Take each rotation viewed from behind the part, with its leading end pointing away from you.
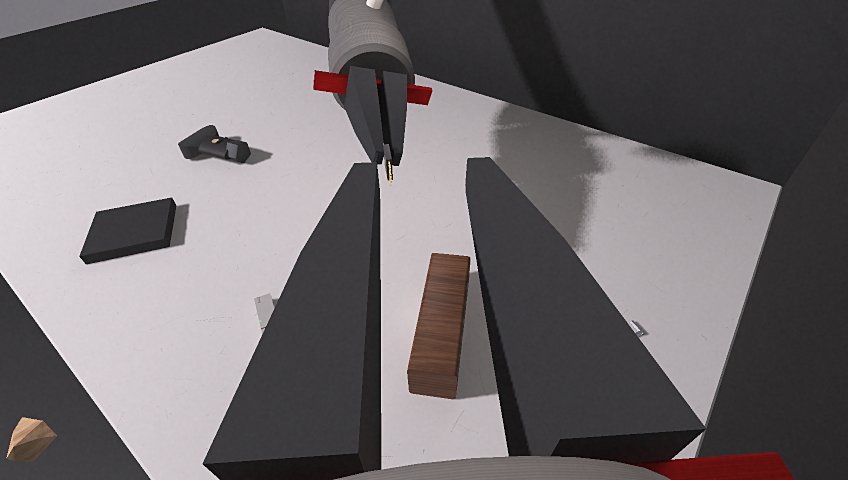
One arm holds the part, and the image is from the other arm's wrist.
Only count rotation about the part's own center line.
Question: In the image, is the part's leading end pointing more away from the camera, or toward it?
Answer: Toward
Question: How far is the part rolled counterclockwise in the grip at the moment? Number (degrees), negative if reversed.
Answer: -15
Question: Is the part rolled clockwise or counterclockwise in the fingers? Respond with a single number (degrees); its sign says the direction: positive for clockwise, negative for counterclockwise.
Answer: +15
